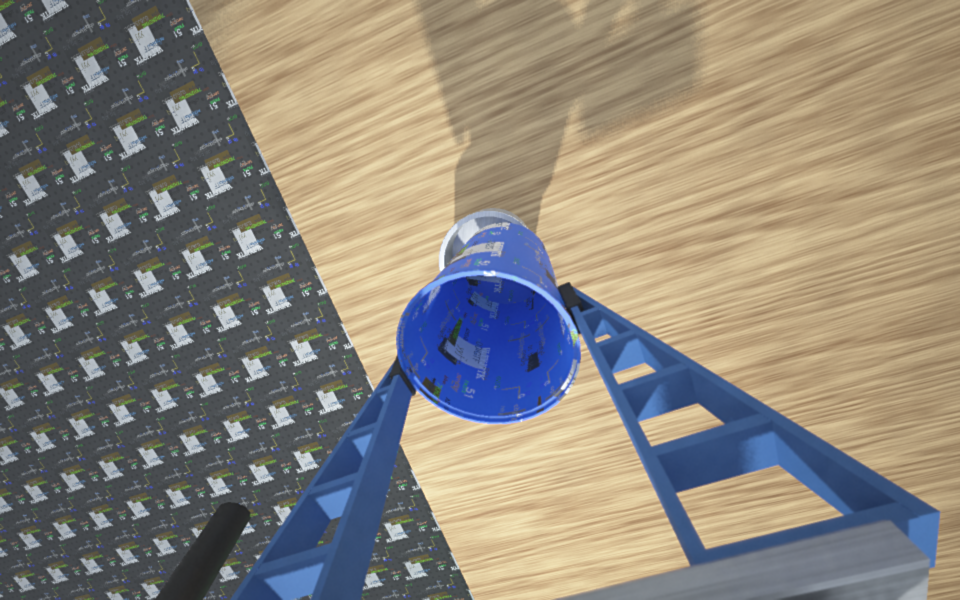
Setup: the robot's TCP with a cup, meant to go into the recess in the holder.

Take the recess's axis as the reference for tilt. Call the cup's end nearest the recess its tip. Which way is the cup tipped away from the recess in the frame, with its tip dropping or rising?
rising
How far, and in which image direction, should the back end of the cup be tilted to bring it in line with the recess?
3.8° to the right
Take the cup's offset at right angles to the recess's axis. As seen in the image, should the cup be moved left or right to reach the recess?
Left
